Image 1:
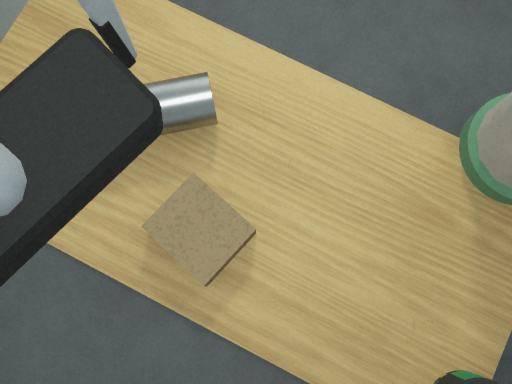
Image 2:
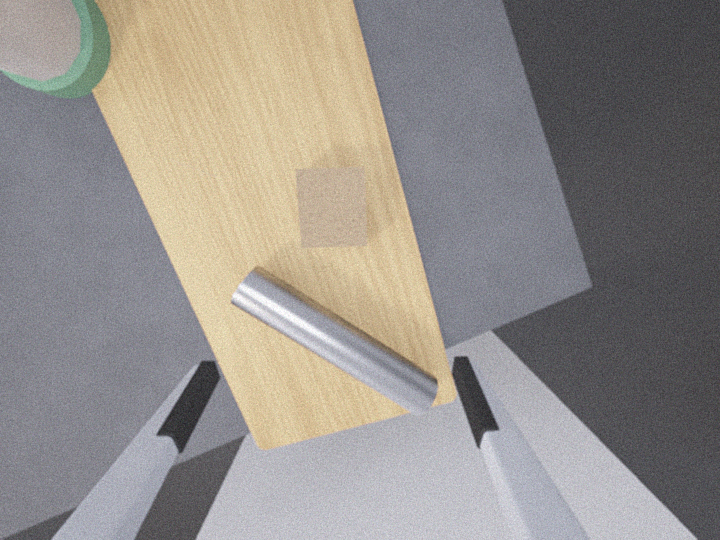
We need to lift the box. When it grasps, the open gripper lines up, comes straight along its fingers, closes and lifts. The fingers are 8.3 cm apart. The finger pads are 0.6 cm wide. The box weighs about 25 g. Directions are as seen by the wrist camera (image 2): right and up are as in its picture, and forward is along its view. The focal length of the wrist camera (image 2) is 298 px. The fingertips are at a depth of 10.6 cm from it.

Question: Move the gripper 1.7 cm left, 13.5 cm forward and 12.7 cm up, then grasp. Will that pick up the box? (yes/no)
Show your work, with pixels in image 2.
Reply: Open fingertips: [276, 155] and [379, 153]
Their height above the table: 2.4 cm
Way in: clear.
Between the pads: nothing. They close 0.6 cm to the side of it.
Answer: no
